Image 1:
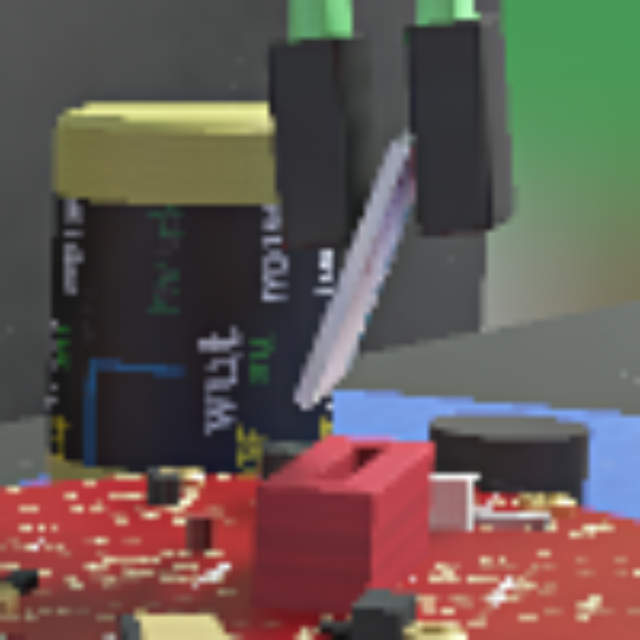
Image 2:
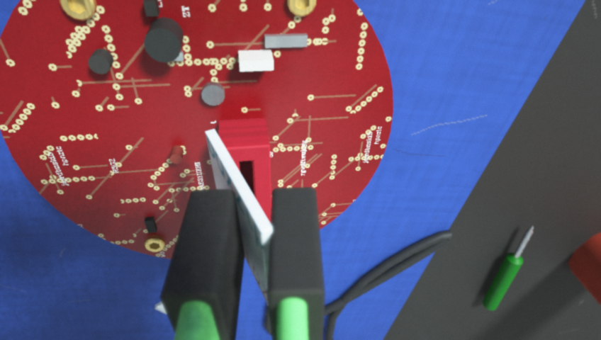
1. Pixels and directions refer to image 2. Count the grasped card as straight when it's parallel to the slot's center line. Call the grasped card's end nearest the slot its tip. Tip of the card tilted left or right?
Left
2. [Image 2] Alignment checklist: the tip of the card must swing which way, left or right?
right
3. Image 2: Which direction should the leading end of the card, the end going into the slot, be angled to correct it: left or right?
right
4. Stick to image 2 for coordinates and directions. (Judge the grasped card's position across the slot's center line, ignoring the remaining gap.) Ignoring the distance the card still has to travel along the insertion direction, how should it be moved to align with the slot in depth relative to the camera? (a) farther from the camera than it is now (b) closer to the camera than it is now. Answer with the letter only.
a
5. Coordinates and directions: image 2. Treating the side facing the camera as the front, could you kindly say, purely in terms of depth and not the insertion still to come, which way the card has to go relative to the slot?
Toward the back
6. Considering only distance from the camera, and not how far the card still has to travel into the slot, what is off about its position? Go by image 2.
It is too close to the camera
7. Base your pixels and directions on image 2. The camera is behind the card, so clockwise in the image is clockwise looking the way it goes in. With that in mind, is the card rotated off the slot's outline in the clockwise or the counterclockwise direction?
It's rotated off in the counterclockwise direction.
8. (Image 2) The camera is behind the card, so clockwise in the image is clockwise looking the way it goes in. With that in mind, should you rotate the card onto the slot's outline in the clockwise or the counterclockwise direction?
Rotate it in the clockwise direction.
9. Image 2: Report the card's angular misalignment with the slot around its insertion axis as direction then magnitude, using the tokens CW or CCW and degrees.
CCW 2
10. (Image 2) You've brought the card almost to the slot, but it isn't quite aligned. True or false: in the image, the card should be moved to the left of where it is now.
False
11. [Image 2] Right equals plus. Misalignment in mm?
-7.8 mm
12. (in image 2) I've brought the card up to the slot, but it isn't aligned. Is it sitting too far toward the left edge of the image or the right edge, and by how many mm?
The left edge, 7.8 mm
